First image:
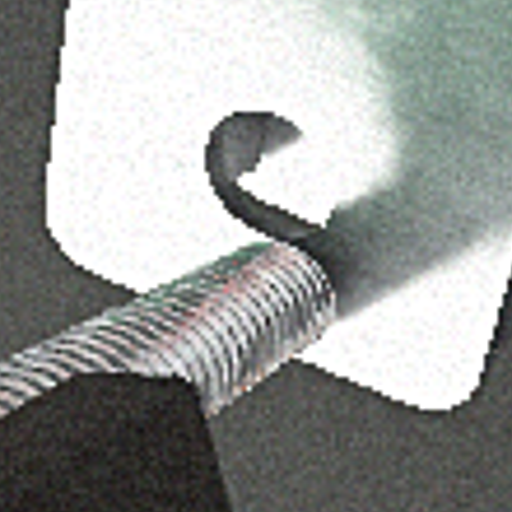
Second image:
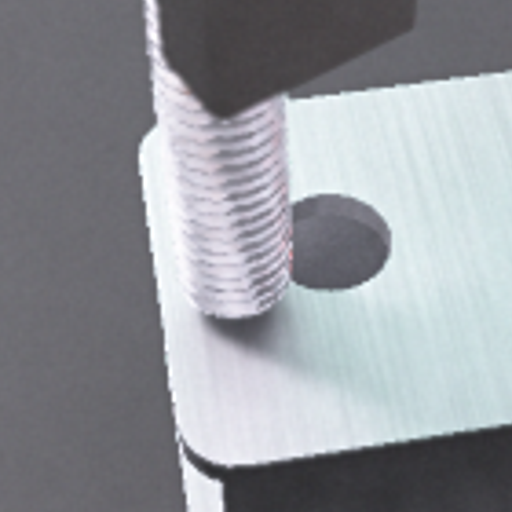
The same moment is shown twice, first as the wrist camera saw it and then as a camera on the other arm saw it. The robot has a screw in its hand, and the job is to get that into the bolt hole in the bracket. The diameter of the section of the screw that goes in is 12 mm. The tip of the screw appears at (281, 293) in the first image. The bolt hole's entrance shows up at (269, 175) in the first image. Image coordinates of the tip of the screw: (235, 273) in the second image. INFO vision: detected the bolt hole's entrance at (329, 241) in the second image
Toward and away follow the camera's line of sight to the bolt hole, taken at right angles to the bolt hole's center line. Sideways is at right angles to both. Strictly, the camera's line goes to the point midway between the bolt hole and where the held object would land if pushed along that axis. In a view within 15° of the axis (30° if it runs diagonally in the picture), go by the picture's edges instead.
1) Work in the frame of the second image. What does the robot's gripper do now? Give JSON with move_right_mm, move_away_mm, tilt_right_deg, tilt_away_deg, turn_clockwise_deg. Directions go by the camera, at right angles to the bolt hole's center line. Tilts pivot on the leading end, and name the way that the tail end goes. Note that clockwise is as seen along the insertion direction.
{"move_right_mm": 9.8, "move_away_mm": 6.0, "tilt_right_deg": 0, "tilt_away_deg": -1, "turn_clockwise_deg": 0}
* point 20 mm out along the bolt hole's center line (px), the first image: (157, 224)
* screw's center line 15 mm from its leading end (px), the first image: (201, 340)
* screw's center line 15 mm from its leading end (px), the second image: (227, 176)
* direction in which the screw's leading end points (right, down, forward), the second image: [0.01, 0.64, 0.77]
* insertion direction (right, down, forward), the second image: [0.00, 0.63, 0.78]
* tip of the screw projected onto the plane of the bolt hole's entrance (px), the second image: (236, 290)
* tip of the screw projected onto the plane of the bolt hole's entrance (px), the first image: (294, 285)
